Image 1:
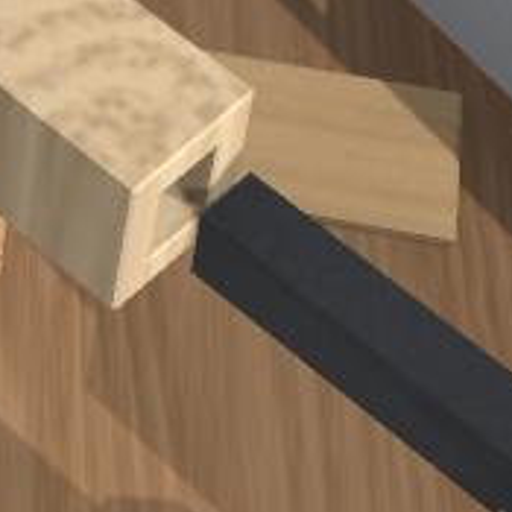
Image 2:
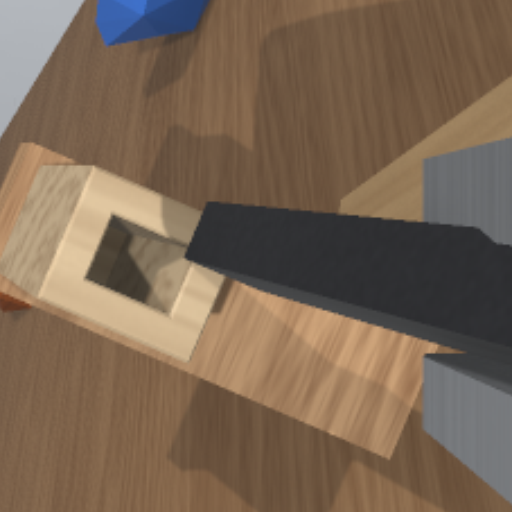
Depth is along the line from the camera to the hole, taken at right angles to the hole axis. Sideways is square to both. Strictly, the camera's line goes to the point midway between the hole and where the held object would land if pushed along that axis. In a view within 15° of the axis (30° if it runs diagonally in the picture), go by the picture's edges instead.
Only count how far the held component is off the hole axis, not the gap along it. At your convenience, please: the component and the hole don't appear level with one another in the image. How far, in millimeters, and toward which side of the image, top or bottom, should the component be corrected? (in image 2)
Toward the bottom, 5.1 mm
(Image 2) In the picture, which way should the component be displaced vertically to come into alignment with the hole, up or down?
Down
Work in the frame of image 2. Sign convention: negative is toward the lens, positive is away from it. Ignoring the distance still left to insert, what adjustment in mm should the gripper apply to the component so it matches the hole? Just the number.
-10.1
